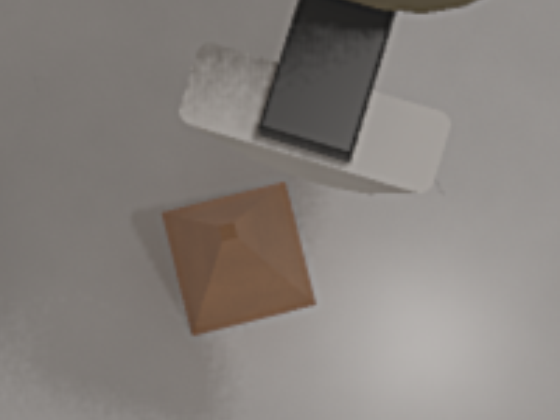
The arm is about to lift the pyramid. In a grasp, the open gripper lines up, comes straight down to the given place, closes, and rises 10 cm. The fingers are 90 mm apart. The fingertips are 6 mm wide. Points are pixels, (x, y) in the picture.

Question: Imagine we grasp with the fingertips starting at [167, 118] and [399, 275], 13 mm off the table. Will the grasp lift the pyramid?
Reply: No
